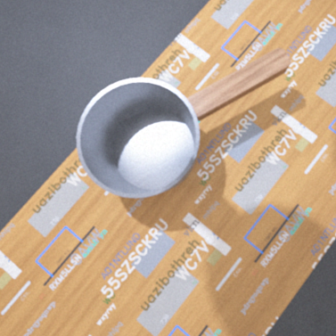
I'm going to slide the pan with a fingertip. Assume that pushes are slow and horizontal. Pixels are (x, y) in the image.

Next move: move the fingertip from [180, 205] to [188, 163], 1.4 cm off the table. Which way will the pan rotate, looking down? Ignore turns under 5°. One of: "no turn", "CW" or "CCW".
CCW
